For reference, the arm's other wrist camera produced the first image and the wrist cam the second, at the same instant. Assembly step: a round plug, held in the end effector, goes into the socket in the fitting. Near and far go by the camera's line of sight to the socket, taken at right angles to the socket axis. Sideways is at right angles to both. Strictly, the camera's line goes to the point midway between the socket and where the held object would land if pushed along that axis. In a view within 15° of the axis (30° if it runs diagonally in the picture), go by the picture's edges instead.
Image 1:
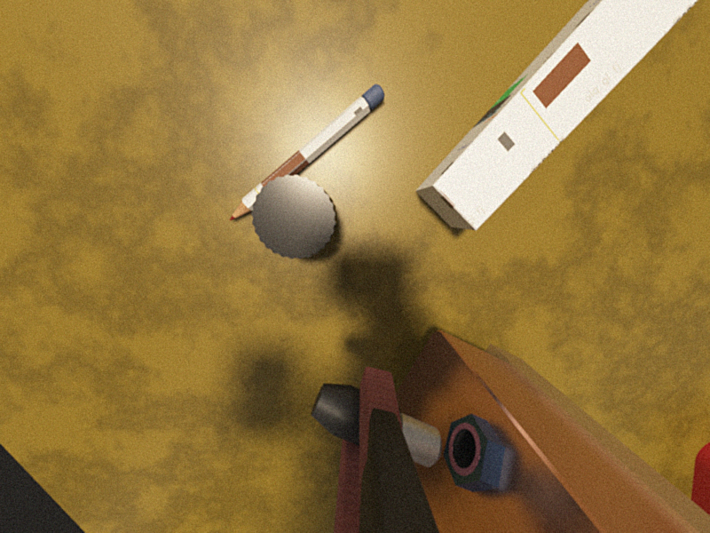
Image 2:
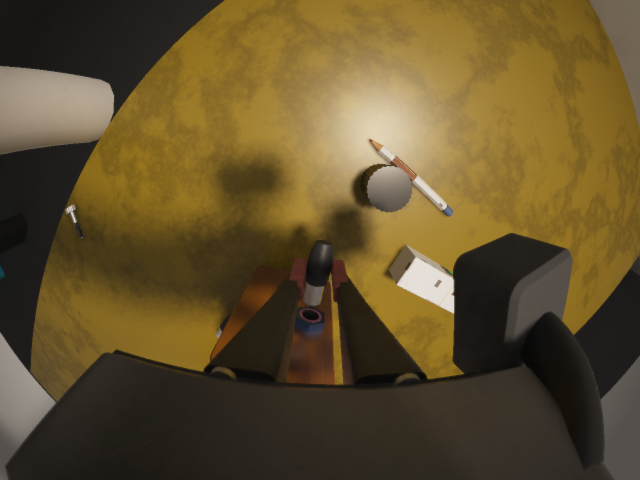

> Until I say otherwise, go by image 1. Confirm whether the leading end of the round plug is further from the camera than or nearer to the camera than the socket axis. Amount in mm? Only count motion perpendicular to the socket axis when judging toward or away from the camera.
Nearer, 0.8 mm

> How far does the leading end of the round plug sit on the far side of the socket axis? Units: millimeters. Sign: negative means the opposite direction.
-0.8

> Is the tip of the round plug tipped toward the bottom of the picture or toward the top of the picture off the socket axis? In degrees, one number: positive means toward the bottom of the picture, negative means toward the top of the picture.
1

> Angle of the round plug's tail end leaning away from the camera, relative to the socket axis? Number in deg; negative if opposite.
5

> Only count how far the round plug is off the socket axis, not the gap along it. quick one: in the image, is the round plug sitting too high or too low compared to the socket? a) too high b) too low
b

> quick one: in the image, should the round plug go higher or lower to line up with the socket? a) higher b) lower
a
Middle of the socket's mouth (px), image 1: (463, 447)
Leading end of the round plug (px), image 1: (435, 448)
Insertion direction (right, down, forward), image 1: [0.88, 0.44, 0.16]
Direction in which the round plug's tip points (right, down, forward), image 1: [0.90, 0.42, 0.08]
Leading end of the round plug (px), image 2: (311, 303)
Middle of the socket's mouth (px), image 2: (310, 315)
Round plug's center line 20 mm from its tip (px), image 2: (318, 270)
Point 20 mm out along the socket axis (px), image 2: (318, 286)
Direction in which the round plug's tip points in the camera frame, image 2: [-0.20, 0.95, 0.25]
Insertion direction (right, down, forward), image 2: [-0.24, 0.91, 0.32]
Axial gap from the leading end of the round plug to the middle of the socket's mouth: 9.7 mm
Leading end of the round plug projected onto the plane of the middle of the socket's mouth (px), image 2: (307, 316)
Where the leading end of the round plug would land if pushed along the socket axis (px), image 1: (464, 459)
